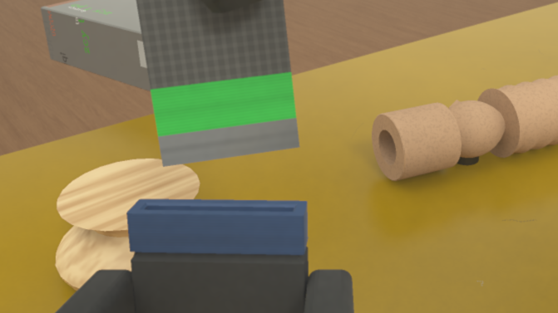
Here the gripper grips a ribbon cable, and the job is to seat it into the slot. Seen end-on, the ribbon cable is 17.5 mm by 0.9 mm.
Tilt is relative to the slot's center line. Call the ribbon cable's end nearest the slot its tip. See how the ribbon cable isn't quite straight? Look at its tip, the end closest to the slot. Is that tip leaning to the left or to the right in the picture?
Right

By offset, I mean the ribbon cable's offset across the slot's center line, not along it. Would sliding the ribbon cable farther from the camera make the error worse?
Yes

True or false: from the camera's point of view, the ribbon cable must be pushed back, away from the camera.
False

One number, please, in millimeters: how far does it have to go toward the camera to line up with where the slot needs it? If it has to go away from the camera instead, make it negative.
+5 mm

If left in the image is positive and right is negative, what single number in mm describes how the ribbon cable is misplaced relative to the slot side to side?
-2 mm
